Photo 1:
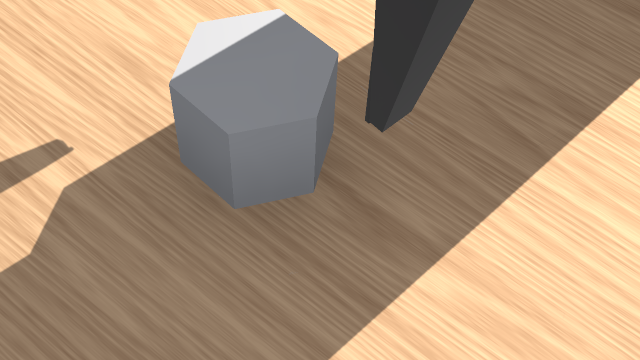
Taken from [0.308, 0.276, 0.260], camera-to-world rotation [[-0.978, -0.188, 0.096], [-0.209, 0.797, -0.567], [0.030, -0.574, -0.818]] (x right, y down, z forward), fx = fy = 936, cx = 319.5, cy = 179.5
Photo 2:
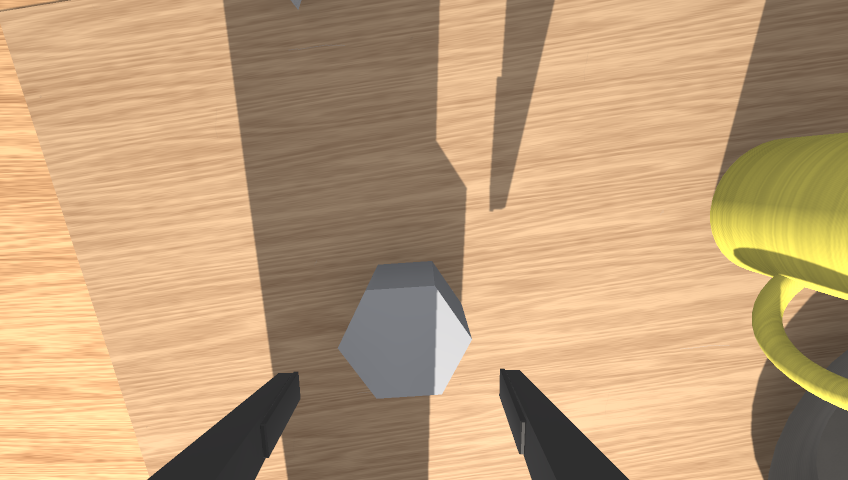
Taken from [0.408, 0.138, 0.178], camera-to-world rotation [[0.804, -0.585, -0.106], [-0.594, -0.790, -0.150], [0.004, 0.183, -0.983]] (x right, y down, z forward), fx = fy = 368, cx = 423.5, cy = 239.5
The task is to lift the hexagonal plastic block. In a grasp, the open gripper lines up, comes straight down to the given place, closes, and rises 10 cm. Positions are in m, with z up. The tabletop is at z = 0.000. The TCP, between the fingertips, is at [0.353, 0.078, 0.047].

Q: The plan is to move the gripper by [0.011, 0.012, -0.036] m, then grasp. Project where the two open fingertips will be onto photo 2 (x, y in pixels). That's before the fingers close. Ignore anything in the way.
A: [325, 311] and [488, 309]

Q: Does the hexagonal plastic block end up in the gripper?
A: Yes.

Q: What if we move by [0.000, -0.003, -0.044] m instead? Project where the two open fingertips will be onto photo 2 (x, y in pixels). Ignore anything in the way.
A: [331, 338] and [484, 336]

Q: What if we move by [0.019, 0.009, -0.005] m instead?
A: [327, 334] and [523, 332]

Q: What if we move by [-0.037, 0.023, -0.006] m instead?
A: [197, 385] and [388, 382]
